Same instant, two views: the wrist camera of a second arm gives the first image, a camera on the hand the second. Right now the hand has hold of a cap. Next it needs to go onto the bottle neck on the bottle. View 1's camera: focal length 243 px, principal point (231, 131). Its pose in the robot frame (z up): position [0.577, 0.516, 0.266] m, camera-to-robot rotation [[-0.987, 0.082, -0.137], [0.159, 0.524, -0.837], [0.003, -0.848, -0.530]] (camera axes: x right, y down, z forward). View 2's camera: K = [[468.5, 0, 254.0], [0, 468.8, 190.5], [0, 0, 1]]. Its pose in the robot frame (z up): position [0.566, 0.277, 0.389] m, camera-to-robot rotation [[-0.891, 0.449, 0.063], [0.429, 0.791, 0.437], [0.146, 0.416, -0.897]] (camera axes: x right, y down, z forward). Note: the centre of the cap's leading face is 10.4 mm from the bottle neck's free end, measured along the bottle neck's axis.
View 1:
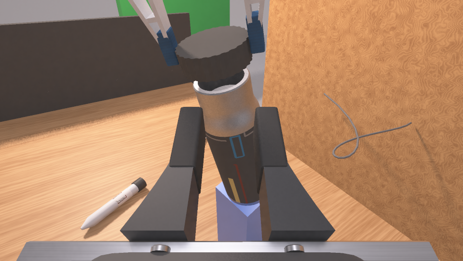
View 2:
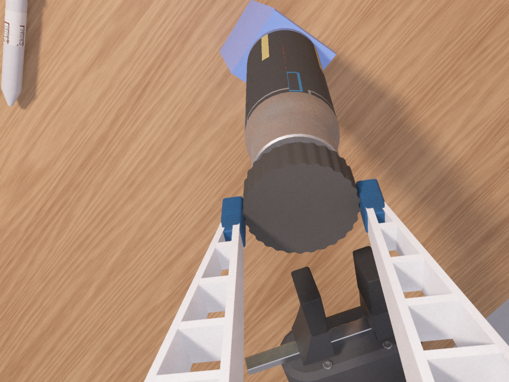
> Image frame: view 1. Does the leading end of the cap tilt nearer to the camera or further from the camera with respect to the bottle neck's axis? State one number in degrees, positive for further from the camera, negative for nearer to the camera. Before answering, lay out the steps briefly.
Leading end at (217, 62)
10 mm back along its center line: (213, 47)
If it were straight, that would be at (213, 47)
The difference has a component of 0.0 px further from the camera
At about 0.65 px/mm, that's 0.0 / 0.65 = 0.0 mm
Its rear end leans asin(0.0 / 10) = 0° that way
=> 0
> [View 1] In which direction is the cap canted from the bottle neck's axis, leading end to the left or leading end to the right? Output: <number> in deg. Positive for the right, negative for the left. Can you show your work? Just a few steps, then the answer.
Leading end at (217, 62)
10 mm back along its center line: (213, 47)
If it were straight, that would be at (213, 47)
The difference has a component of 0.0 px to the left
At about 1.68 px/mm, that's 0.0 / 1.68 = 0.0 mm
Its rear end leans asin(0.0 / 10) = 0° that way
=> 0
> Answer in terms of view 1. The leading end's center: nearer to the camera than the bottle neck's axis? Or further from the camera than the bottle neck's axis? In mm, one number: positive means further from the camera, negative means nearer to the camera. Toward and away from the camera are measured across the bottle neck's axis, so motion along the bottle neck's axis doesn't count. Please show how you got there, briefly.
View 1: leading end at (217, 62), bottle neck at (220, 77)
View 2: leading end at (298, 189), bottle neck at (296, 174)
Let g be the gap along the axis, d the offset away from view 1's camera, and s the offset to the right in view 1
s ≈ 0.1 mm
In view 1 it looks 9.1 mm out along the axis: 0.88 g + 0.47 d = 9.1
In view 2 it looks 6.1 mm out along the axis: 0.58 g - 0.79 d - 0.21 s = 6.1
Solving: g = 10.4 mm, d = -0.1 mm
=> -0.1
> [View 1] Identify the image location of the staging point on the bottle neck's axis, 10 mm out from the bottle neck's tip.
(217, 63)
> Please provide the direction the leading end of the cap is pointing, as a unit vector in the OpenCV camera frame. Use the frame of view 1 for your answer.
[0.20, 0.73, 0.65]
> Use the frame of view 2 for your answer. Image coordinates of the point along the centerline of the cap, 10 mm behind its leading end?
(300, 204)
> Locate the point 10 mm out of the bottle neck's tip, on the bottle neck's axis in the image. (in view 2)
(298, 188)
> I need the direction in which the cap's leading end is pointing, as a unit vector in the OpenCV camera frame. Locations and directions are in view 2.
[0.00, -0.61, 0.80]
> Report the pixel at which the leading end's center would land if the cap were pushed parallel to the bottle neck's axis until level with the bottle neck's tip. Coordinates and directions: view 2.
(296, 174)
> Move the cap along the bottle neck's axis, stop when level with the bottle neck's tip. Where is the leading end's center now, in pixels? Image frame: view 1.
(220, 77)
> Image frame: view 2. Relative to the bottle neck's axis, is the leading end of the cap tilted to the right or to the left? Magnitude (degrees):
0 degrees
